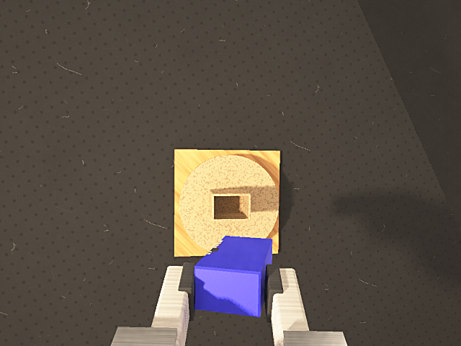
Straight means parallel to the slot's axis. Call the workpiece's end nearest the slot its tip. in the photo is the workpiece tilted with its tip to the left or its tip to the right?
right

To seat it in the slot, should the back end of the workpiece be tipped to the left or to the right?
right

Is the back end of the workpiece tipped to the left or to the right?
left

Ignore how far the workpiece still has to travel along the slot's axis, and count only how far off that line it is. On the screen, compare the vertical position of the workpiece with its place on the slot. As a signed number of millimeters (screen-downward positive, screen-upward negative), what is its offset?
+16.8 mm

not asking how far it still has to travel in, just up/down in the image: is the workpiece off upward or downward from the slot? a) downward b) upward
a
